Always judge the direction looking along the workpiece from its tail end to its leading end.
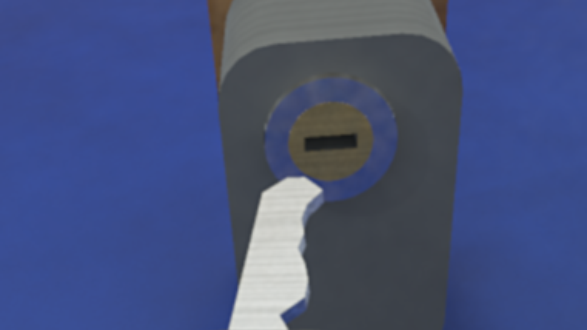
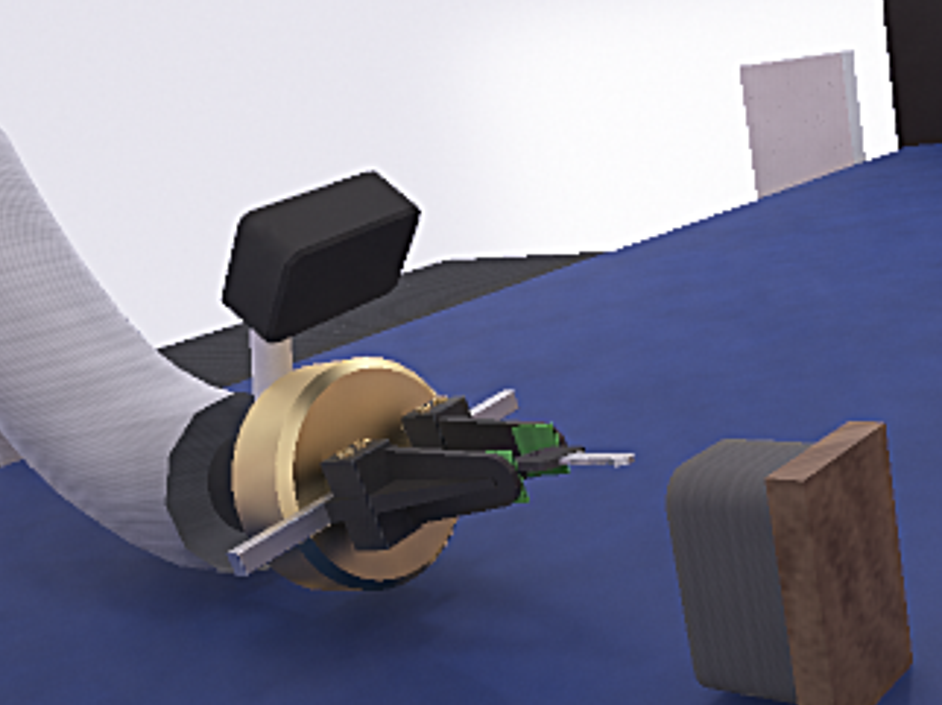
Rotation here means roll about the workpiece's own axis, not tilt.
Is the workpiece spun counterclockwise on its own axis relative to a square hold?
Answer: yes
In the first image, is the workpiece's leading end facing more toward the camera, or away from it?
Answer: away
